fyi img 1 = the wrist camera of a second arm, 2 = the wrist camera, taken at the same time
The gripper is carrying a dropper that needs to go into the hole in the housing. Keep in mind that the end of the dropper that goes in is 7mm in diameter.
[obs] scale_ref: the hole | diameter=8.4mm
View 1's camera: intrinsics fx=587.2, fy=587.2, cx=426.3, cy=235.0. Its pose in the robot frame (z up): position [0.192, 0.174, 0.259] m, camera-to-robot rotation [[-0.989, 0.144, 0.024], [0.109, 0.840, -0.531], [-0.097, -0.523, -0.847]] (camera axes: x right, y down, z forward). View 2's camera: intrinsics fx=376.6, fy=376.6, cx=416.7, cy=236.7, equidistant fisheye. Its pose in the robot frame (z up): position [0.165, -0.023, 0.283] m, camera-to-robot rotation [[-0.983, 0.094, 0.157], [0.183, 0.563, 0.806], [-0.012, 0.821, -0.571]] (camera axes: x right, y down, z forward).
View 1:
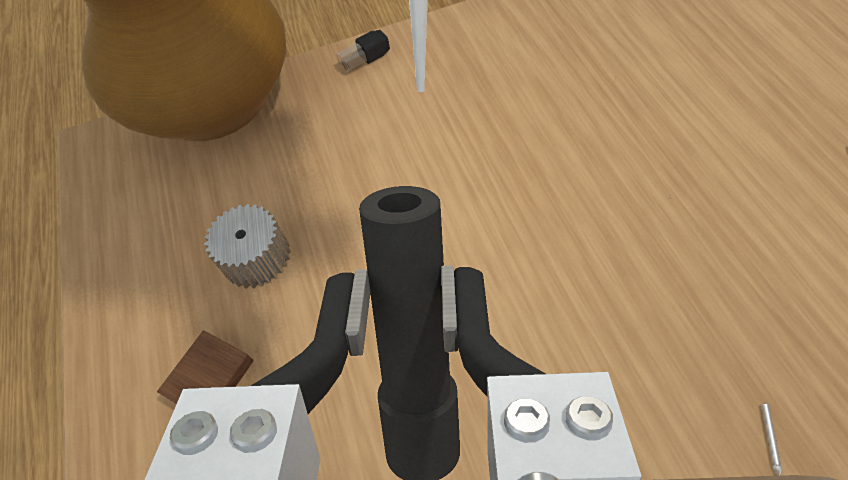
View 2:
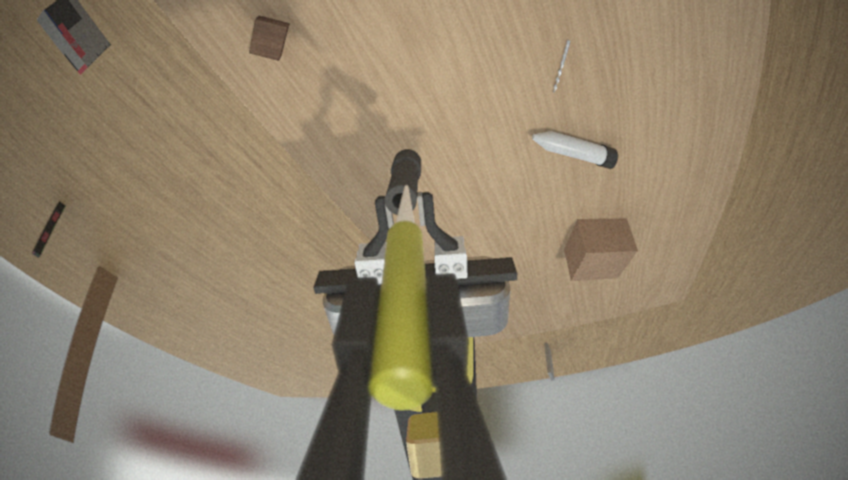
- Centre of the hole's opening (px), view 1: x=399, y=202
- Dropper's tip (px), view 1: x=420, y=91
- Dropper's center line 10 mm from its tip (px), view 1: x=419, y=37
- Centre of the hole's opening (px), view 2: x=400, y=201
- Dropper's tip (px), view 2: x=406, y=187
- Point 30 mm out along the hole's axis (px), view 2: x=396, y=227
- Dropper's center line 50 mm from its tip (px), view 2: x=404, y=239
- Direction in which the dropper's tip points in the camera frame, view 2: [-0.02, -0.43, 0.90]
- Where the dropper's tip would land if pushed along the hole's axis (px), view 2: x=408, y=174
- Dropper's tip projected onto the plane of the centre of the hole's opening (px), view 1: x=426, y=174

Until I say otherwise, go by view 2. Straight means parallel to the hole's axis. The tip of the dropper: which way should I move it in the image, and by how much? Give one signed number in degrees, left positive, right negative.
-2°

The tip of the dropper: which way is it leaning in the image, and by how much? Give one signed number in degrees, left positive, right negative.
2°

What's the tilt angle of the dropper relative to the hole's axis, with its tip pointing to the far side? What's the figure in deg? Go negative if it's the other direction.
1

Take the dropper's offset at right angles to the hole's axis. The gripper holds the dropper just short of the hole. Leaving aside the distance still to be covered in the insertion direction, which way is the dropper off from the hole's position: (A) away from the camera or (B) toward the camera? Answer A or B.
B

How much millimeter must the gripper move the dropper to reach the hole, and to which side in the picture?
1.5 mm to the left
